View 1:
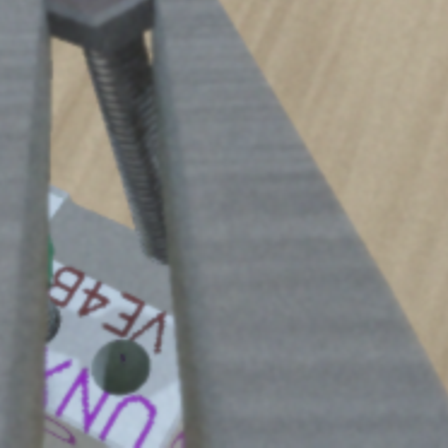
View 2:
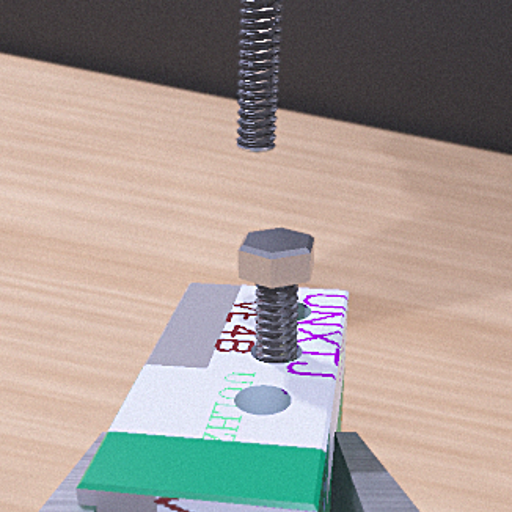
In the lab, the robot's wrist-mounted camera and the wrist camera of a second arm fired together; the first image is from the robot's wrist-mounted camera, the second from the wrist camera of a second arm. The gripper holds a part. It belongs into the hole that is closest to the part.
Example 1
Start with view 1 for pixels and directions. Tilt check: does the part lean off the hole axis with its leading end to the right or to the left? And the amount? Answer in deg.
right, 2 degrees

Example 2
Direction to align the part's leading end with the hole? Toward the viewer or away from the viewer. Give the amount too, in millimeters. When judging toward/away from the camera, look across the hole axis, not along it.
toward, 0.1 mm

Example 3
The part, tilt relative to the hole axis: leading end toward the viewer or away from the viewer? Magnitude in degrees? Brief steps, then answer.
If it were straight, the part would be seen about 34° from end-on
It's seen about 31° from end-on
Its rear end leans 34 - 31 = 3° toward the viewer, so its leading end points away from the viewer
=> away, 3 degrees
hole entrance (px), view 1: (120, 367)
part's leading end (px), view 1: (167, 241)
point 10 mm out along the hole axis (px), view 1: (109, 323)
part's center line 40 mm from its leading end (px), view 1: (103, 5)
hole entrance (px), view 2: (287, 311)
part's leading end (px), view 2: (255, 147)
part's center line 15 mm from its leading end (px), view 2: (260, 38)
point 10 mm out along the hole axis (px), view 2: (288, 249)
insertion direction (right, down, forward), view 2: [0.03, 0.86, 0.50]
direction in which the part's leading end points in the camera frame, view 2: [-0.03, 0.86, 0.51]
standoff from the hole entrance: 23.2 mm
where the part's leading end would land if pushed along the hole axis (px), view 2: (257, 292)
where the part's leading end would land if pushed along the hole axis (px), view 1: (188, 349)

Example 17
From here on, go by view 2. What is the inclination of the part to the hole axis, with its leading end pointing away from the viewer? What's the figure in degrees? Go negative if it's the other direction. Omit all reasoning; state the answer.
0
